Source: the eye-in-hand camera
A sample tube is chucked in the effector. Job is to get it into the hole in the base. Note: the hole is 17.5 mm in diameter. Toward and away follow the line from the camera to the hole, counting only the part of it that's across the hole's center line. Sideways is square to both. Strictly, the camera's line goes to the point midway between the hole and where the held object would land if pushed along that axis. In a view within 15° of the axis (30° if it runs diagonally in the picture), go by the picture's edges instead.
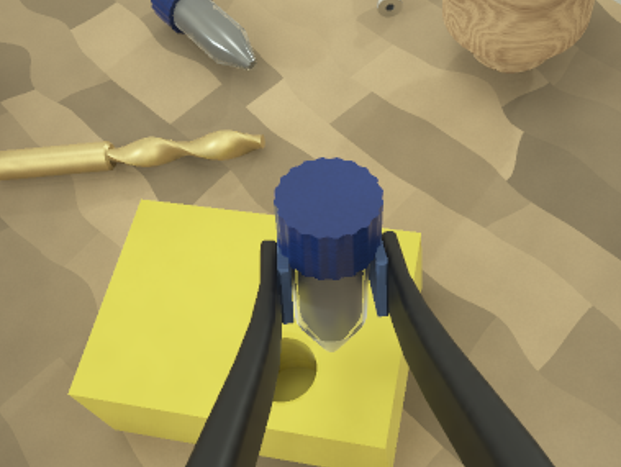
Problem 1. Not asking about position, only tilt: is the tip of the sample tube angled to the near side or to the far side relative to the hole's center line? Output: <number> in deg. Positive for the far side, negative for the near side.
-7
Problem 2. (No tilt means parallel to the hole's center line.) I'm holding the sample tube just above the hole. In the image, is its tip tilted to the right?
No
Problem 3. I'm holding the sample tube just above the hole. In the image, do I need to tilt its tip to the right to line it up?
Yes
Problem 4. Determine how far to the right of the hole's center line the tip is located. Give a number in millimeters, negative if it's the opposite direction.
13.3
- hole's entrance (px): (282, 367)
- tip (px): (331, 344)
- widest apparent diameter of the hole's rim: 69 px
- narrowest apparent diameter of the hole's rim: 63 px
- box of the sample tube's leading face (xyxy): [323, 337, 340, 352]
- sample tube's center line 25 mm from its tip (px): (330, 283)
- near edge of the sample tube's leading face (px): (334, 351)
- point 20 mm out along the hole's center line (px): (268, 338)
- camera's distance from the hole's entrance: 19.8 cm
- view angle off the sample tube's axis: 31 degrees
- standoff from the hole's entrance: 13.4 mm
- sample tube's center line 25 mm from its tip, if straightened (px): (318, 301)
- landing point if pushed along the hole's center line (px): (337, 364)
